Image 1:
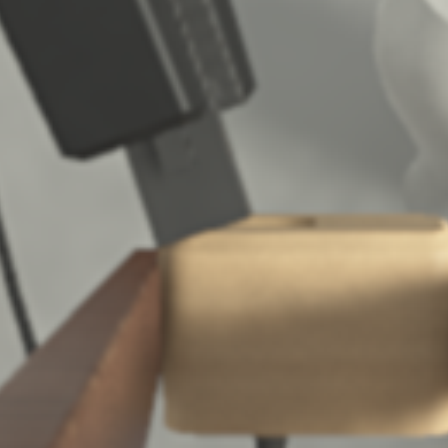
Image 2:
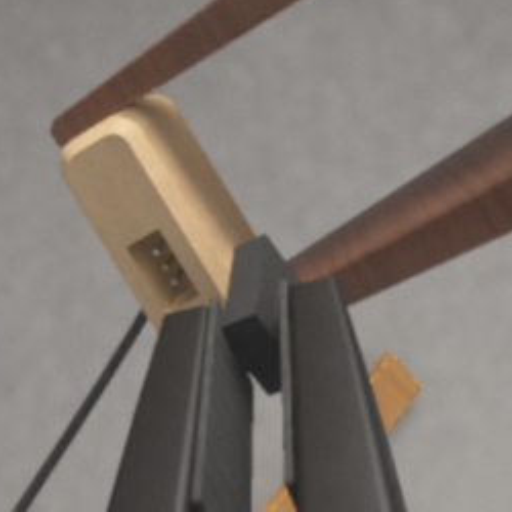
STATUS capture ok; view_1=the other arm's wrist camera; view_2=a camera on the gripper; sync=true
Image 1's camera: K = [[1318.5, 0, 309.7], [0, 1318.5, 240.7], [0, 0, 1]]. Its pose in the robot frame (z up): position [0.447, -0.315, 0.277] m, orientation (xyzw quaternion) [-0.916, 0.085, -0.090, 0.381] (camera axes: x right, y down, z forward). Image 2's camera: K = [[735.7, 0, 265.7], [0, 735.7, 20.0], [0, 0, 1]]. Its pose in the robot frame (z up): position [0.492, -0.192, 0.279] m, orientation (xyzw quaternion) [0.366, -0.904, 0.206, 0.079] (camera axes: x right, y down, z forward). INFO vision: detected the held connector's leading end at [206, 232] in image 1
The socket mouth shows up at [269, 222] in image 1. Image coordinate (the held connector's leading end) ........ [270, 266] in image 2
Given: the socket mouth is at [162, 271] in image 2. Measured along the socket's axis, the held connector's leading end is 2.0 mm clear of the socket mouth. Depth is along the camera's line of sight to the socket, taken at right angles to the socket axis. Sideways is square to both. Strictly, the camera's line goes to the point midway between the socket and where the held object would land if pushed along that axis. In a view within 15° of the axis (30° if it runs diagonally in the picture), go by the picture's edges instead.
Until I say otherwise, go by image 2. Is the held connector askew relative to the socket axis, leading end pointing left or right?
Left
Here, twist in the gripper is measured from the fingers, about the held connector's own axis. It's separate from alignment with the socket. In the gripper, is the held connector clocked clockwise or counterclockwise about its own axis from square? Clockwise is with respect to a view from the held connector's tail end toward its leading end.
Counterclockwise
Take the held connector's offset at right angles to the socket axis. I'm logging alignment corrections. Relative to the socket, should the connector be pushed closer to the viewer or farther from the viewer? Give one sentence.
It should be pushed farther from the viewer.
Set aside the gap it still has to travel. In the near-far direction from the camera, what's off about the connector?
It's too near the camera.
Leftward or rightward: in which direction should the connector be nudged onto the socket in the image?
Leftward
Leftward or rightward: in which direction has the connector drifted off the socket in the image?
Rightward
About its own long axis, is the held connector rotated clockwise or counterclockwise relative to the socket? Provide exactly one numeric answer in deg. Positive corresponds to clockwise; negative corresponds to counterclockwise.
2.2
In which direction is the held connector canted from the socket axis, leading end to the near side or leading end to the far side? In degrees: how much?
Near side, 17.9°
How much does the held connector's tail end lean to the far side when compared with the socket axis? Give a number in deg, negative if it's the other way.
17.9
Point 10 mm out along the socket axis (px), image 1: [268, 139]
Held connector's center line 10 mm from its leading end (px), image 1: [177, 144]
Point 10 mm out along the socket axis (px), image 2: [143, 301]
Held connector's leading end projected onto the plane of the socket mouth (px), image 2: [271, 260]
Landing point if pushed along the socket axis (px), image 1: [206, 250]
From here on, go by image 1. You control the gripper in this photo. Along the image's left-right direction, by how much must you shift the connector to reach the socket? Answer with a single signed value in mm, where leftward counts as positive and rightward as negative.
-7.2 mm
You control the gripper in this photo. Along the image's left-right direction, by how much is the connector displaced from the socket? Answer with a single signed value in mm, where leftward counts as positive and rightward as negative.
+7.2 mm
